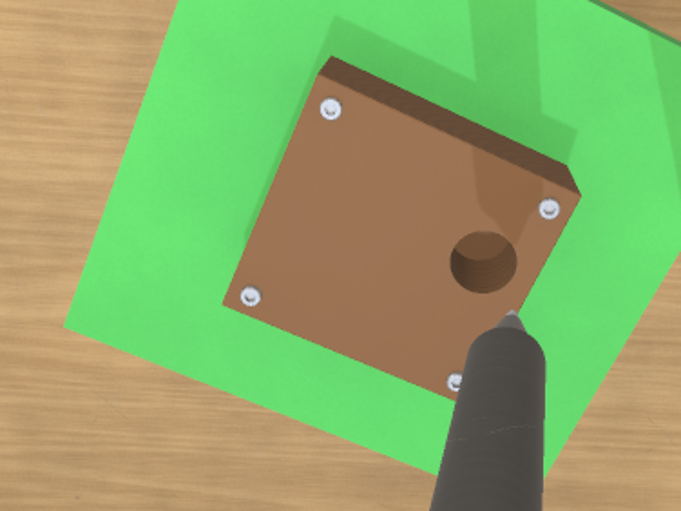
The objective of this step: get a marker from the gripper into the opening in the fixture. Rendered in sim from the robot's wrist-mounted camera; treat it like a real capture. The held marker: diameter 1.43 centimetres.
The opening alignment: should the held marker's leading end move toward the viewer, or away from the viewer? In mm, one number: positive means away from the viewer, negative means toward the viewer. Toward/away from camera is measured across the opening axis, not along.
-3.3
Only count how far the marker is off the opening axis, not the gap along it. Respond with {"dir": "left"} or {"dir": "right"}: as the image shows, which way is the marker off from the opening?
{"dir": "right"}
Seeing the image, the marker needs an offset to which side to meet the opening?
The left
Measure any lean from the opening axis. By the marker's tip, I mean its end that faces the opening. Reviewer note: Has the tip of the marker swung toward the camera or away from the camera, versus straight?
The tip has swung 6° away from the camera.
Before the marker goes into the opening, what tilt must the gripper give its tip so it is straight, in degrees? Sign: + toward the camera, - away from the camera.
+6°
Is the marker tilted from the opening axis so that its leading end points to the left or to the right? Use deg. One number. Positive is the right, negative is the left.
6
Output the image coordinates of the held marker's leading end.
(512, 312)
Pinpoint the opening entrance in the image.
(483, 262)
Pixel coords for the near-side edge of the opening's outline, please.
(478, 231)
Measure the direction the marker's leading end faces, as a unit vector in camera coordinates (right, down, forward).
[0.11, -0.28, 0.95]
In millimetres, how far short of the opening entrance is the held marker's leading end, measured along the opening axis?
22.6 mm
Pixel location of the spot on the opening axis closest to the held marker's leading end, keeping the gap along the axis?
(488, 301)
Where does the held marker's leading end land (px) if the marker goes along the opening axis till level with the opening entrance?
(505, 272)
